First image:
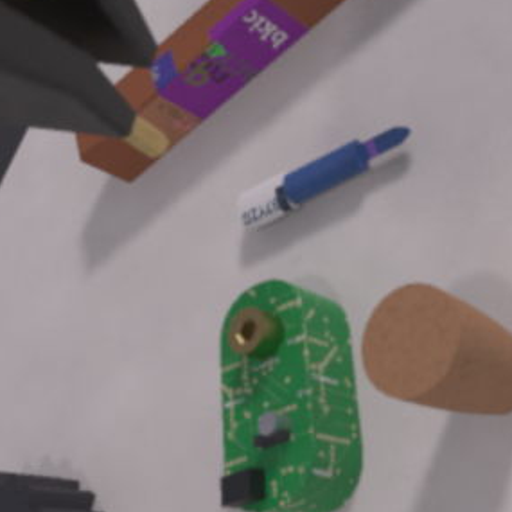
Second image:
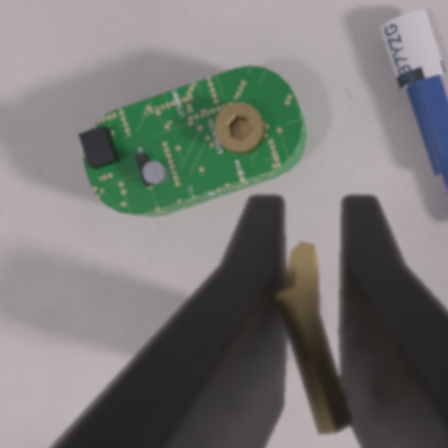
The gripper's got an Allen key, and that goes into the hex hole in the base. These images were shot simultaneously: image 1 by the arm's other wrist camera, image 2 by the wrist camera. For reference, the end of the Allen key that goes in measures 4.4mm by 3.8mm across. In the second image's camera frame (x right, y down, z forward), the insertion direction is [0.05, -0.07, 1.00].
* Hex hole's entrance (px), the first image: (246, 330)
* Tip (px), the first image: (159, 146)
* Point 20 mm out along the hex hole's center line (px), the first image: (174, 307)
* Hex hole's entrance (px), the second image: (238, 127)
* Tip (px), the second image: (304, 254)
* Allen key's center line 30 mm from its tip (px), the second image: (301, 295)
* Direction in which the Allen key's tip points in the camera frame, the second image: [0.00, -0.21, 0.98]
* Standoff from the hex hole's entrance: 52 mm
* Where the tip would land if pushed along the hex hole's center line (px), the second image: (320, 249)
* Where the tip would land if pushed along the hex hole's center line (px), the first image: (355, 244)
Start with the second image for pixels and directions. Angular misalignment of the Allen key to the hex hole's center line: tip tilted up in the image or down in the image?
Up
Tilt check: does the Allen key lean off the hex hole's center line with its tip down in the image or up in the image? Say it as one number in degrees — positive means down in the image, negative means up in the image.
-8
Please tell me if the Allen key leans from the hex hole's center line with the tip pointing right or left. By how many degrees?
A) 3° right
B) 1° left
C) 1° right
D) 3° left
D
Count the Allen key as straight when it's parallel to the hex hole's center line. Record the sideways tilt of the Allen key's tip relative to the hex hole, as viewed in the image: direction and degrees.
Left, 3°
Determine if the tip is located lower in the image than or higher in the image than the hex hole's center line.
Lower
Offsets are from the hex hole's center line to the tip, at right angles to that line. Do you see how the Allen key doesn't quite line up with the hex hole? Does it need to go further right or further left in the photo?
It needs to go further left.
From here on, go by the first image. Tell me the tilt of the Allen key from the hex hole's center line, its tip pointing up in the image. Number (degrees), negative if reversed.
-5
